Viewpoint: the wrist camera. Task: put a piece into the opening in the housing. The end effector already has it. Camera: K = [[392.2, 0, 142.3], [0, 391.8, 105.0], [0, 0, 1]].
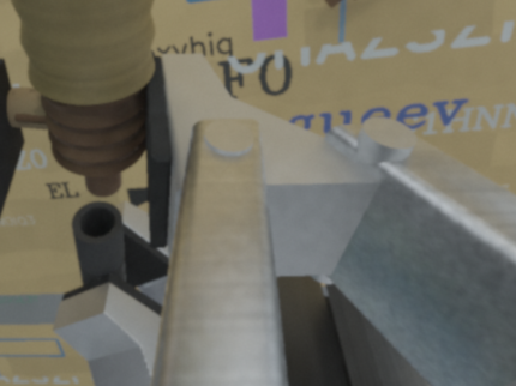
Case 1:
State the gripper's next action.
Swing the piece's back end 2° to the far side, pivoting on its tip. Move the piece 2.0 mm left and 3.6 mm to the far side. Then guide it straight in.
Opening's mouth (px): (97, 221)
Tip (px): (103, 183)
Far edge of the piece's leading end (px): (102, 169)
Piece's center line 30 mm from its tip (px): (88, 26)
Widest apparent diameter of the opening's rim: 36 px
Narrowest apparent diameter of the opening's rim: 29 px
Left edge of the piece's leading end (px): (85, 185)
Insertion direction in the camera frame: [0.00, 0.80, 0.60]
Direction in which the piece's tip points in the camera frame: [0.00, 0.77, 0.64]
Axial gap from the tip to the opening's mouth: 14.9 mm
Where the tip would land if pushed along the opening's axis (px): (108, 235)
